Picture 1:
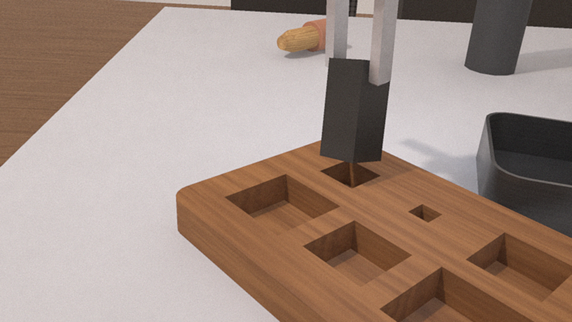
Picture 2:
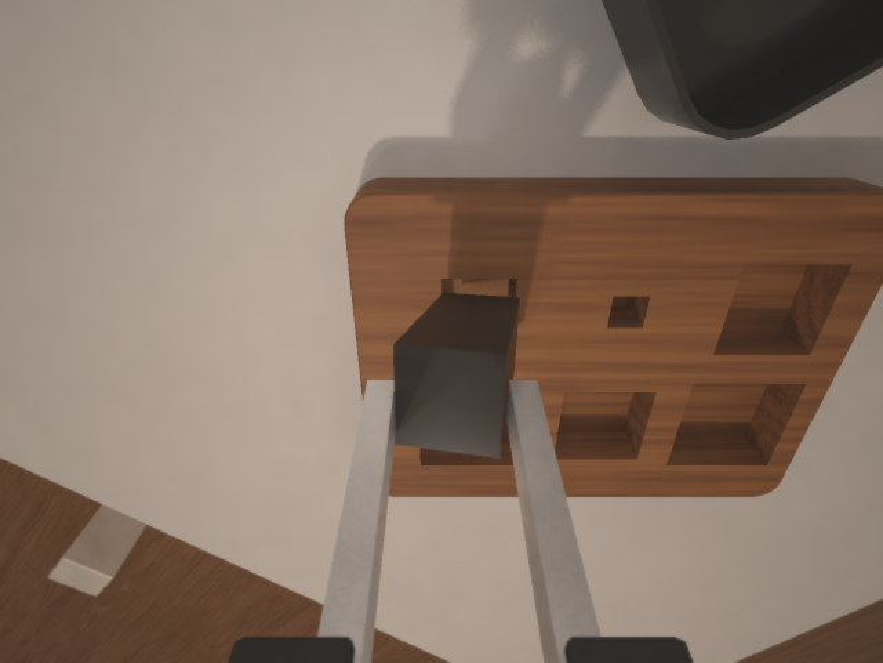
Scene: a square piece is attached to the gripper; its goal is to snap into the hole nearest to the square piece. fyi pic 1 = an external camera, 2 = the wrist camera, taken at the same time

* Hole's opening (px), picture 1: [350, 173]
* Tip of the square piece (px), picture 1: [350, 158]
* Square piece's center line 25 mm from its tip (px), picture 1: [354, 118]
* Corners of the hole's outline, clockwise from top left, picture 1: [319, 171], [349, 159], [381, 175], [351, 188]
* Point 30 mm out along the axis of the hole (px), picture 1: [355, 129]
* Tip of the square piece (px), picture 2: [479, 331]
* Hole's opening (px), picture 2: [477, 312]
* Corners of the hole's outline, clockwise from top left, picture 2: [441, 278], [517, 278], [511, 343], [441, 343]
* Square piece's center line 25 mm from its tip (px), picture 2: [469, 354]
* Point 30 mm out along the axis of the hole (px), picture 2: [483, 355]
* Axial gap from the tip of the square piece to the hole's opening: 11.2 mm
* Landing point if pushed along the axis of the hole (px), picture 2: [477, 316]
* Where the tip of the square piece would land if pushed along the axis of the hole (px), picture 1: [348, 174]
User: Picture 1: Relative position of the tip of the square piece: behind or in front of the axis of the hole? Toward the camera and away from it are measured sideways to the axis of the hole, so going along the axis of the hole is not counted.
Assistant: In front
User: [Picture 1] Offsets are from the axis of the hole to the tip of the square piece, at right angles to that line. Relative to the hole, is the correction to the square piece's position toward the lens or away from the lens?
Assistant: Away from the lens
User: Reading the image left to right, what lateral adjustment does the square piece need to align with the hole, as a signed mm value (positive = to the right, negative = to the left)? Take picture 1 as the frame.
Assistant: +1.2 mm
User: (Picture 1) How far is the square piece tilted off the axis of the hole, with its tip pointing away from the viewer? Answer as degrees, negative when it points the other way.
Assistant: -18
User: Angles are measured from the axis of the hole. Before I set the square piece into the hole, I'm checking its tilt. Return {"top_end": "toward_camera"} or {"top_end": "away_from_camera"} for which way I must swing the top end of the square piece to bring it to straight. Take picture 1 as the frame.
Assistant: {"top_end": "toward_camera"}
